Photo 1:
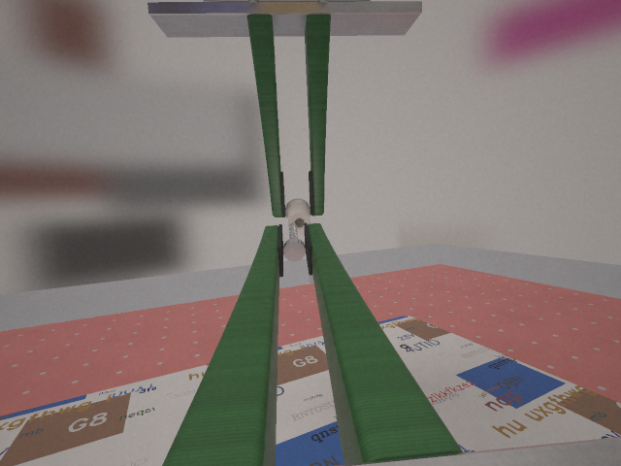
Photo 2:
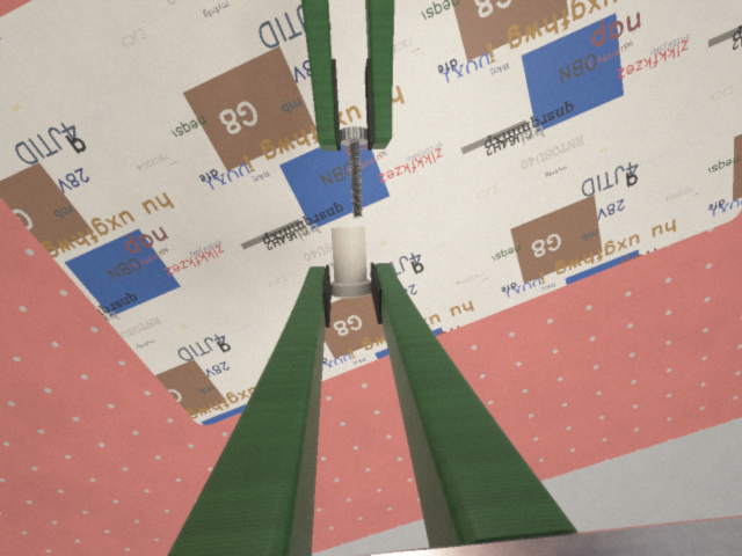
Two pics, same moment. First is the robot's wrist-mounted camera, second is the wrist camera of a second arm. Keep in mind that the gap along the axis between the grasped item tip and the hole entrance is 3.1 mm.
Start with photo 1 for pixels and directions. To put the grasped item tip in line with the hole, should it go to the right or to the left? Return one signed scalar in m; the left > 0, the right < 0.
-0.0036
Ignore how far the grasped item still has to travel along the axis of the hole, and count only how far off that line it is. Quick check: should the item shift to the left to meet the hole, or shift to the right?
It should shift to the right.
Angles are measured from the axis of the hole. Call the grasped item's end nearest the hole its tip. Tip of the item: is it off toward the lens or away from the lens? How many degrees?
Toward the lens, 2°
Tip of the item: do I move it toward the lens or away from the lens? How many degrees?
Away from the lens, 2°
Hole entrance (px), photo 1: (299, 223)
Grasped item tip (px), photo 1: (292, 225)
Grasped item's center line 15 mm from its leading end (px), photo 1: (293, 237)
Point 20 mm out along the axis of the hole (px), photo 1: (301, 238)
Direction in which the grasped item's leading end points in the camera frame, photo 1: [-0.08, -0.39, 0.92]
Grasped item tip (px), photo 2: (357, 217)
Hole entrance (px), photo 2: (348, 227)
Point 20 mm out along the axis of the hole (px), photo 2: (344, 168)
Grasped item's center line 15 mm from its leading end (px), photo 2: (355, 173)
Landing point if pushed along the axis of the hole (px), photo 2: (358, 226)
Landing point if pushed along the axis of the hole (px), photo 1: (292, 223)
